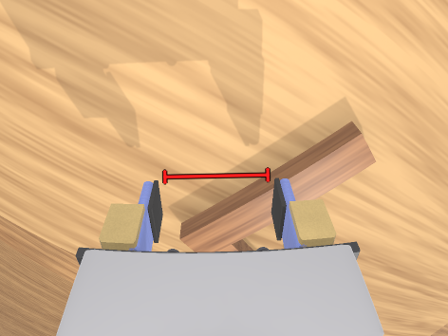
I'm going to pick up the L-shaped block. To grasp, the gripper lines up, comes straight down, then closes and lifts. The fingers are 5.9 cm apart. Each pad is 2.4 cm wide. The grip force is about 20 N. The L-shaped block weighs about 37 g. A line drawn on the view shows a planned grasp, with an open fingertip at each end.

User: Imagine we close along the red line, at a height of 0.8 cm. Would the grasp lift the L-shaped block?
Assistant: No.
